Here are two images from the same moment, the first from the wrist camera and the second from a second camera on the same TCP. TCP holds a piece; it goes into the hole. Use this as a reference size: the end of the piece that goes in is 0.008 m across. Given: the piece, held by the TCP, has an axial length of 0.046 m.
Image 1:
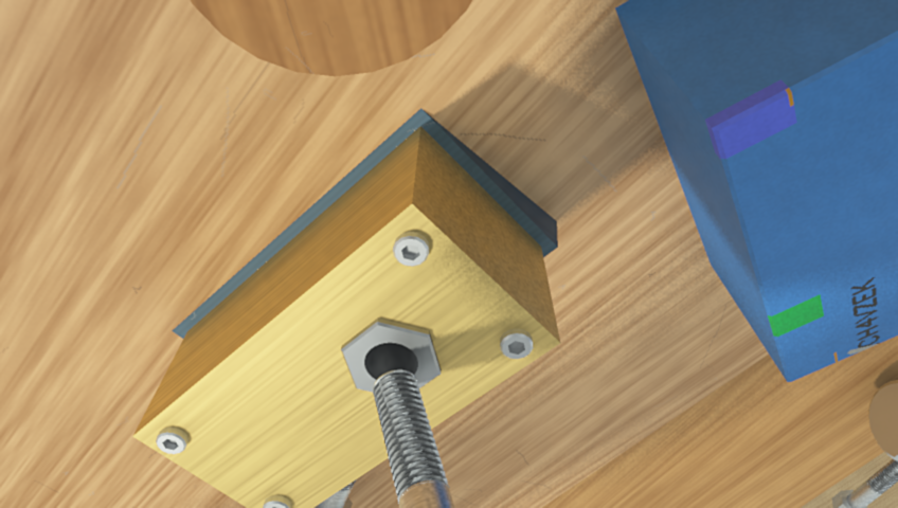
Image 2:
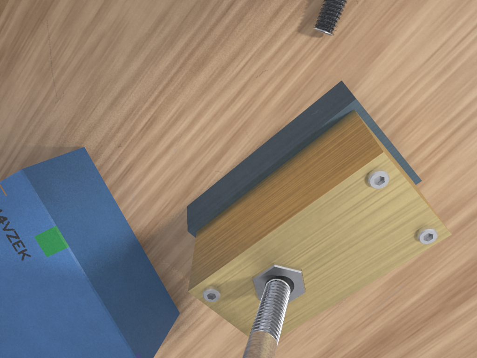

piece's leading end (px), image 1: [394, 385]
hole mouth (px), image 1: [391, 363]
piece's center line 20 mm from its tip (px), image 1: [420, 482]
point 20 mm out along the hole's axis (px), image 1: [380, 451]
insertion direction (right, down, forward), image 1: [0.01, -0.52, 0.86]
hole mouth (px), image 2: [279, 286]
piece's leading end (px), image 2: [278, 288]
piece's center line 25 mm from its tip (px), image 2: [260, 349]
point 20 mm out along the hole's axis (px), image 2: [285, 339]
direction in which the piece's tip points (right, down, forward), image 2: [0.26, -0.39, 0.88]
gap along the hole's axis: 3.0 mm
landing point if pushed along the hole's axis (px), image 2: [277, 281]
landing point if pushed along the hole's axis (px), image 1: [395, 373]
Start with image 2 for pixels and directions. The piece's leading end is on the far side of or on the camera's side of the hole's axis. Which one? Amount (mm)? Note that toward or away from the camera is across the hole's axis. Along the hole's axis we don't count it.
camera's side, 2.3 mm
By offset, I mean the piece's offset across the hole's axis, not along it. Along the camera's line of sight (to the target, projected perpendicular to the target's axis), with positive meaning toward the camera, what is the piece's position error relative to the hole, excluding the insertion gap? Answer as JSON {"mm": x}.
{"mm": 2.3}
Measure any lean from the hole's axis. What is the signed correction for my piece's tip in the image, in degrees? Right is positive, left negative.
-14°
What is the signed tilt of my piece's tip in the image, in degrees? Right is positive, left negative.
14°
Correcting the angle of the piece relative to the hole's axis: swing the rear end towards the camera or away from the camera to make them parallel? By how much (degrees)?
away, 8°
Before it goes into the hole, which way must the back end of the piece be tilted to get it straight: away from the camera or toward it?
The back end must be tilted 8° away from the camera.
